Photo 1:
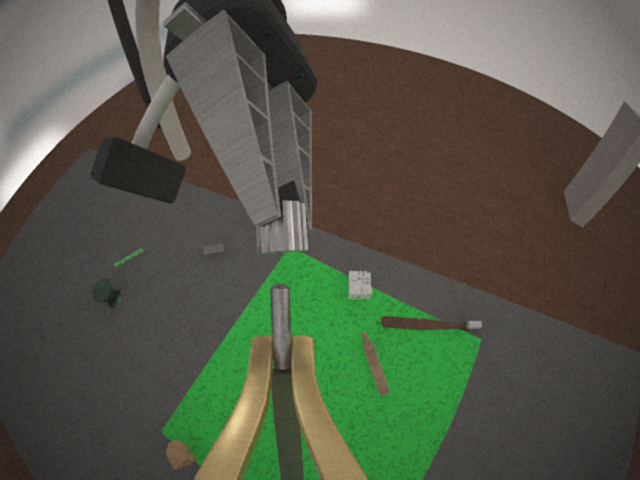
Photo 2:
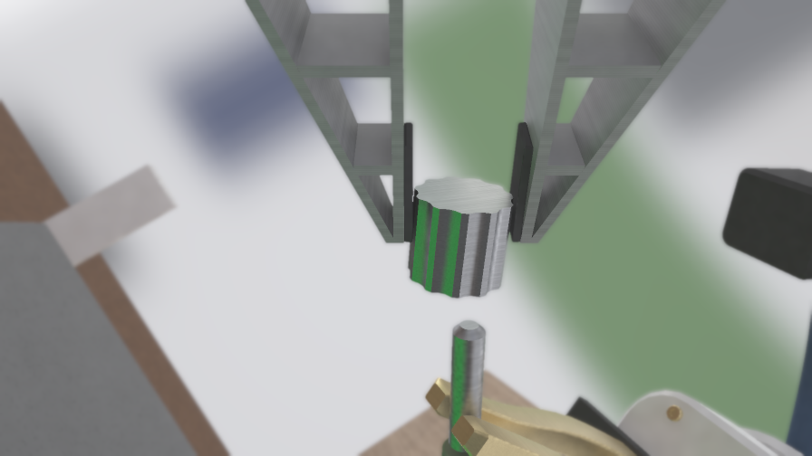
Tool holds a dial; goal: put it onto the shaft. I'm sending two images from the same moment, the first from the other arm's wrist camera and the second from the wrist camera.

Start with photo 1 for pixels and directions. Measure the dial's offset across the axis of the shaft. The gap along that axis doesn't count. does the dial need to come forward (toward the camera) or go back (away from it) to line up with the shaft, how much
forward, 3.0 mm
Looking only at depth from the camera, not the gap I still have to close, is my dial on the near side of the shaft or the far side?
It's on the far side.
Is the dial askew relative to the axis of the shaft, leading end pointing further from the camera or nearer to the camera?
further
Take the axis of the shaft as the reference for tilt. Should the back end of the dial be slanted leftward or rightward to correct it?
It should be slanted rightward.
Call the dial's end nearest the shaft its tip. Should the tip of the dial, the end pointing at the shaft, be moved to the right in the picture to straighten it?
No
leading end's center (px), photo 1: (283, 251)
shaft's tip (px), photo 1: (279, 284)
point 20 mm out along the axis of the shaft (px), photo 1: (279, 228)
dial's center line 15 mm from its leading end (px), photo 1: (281, 211)
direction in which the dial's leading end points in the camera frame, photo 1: [0.07, 0.99, -0.07]
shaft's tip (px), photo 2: (469, 324)
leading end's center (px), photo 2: (455, 274)
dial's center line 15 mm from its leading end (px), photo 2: (463, 203)
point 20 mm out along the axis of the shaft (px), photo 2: (473, 235)
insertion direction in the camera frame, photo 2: [0.00, 0.92, 0.40]
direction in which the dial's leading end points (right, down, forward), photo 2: [-0.07, 0.91, 0.41]
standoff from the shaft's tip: 11.7 mm
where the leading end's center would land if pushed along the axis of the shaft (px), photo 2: (453, 325)
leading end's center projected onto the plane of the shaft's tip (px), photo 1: (283, 283)
